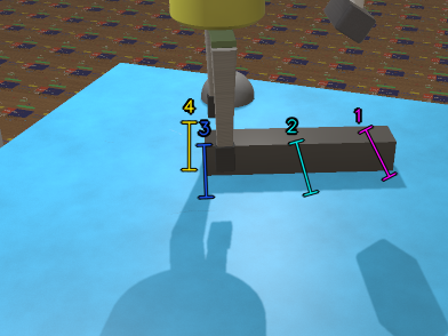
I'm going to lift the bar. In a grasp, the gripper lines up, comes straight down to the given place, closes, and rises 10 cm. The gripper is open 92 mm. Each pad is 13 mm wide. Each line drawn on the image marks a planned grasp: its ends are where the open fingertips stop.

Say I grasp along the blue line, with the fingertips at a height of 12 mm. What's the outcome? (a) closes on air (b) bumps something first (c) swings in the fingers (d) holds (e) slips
d
